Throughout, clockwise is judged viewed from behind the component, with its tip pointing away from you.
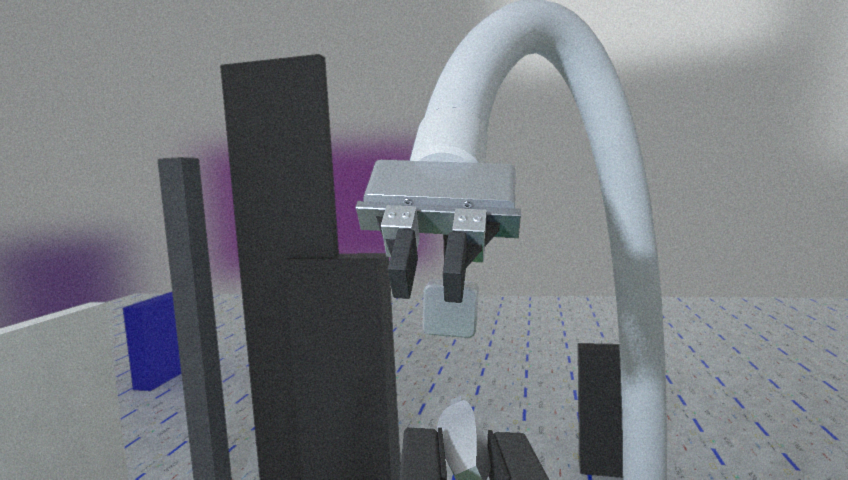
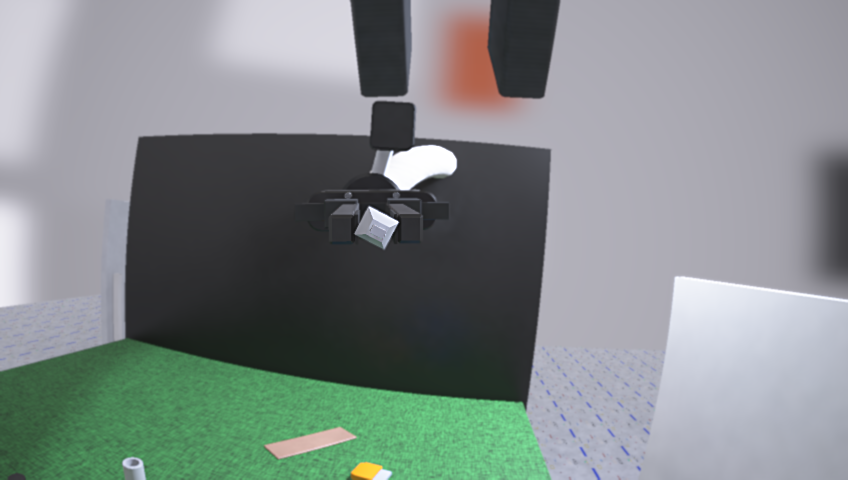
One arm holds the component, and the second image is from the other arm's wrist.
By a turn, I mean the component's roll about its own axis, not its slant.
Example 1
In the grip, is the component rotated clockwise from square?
No
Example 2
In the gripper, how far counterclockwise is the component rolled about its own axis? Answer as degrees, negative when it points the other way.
28
